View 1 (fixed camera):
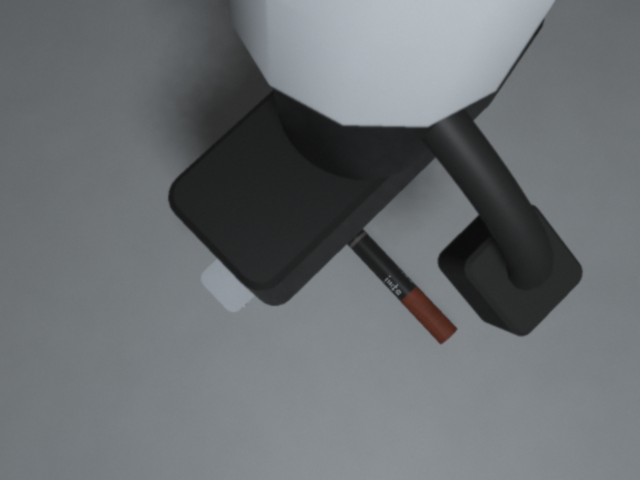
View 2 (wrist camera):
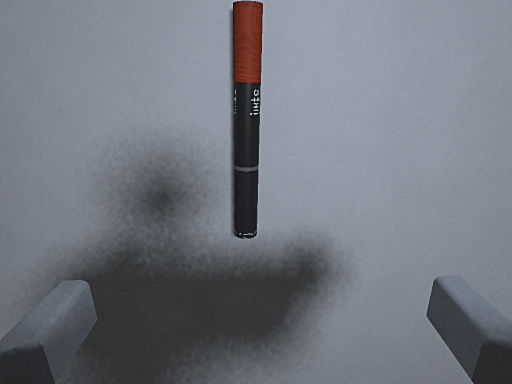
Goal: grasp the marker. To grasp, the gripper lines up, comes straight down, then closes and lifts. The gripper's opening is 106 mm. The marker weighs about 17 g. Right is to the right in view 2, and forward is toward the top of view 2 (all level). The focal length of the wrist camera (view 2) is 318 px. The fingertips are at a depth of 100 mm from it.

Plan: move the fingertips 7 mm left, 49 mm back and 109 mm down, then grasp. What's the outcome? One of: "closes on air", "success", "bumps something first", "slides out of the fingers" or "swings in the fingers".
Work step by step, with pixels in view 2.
Open fingertips: (171, 252) and (325, 250)
Their height above the table: 15 mm
Way in: clear.
Between the pads: nothing. They close 2 mm to the side of it.
Answer: closes on air
